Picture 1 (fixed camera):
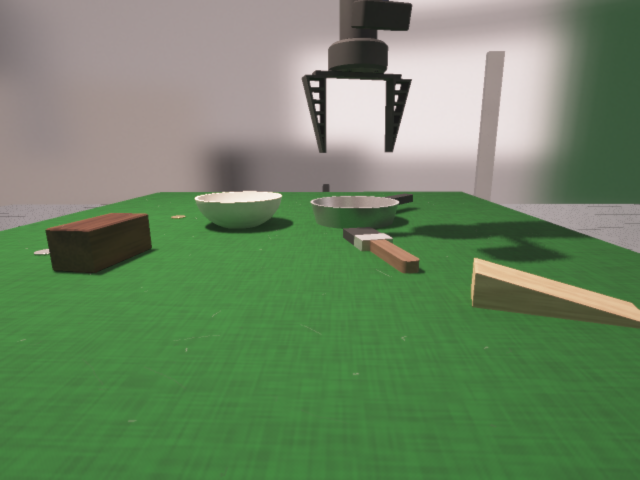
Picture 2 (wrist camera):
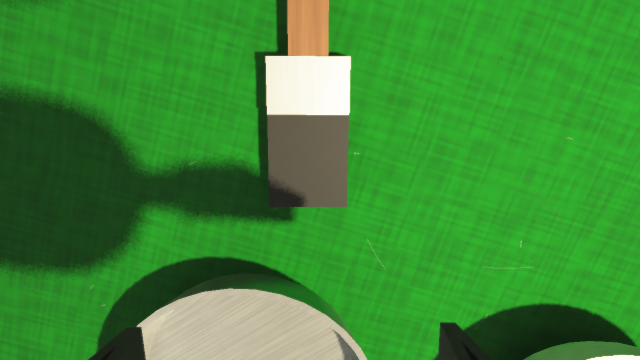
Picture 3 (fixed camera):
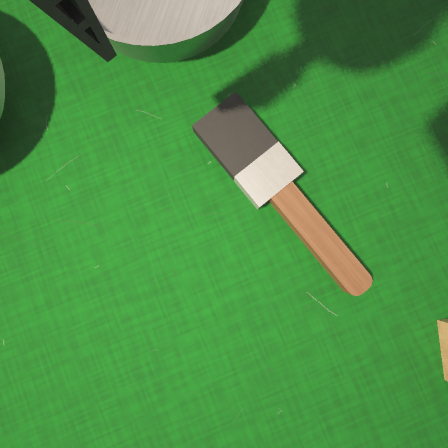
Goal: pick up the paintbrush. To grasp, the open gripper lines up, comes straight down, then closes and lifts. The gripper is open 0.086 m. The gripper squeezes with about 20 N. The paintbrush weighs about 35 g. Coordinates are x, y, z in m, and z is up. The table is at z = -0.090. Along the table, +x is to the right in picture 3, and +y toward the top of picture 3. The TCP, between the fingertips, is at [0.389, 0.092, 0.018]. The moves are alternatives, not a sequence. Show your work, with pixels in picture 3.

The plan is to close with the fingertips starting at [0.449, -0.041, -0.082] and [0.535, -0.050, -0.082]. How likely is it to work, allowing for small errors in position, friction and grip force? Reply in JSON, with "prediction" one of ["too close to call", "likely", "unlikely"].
Open fingertips: [296, 291] and [427, 306]
Their height above the table: 0.008 m
Way in: clear.
The fingers overlap it by 0.004 m from their tips.
They only catch its edge, so the first finger pushes it aside.
Answer: {"prediction": "unlikely"}

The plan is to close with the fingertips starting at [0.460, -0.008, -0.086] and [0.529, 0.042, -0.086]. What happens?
Open fingertips: [310, 242] and [409, 168]
Their height above the table: 0.004 m
Way in: a finger hits the paintbrush at [305, 231].
Answer: A finger hits the paintbrush on the way in.

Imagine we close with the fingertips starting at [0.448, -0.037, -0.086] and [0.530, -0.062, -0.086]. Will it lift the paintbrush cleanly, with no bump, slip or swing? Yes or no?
Open fingertips: [293, 284] and [418, 323]
Their height above the table: 0.004 m
Way in: clear.
The fingers overlap it by 0.008 m from their tips.
They only catch its edge, so the first finger pushes it aside.
Answer: No

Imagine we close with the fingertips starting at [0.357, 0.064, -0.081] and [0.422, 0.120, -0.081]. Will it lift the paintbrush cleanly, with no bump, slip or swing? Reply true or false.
Open fingertips: [157, 134] and [253, 56]
Their height above the table: 0.009 m
Way in: clear.
Between the pads: nothing. They close 0.003 m to the side of it.
Answer: false
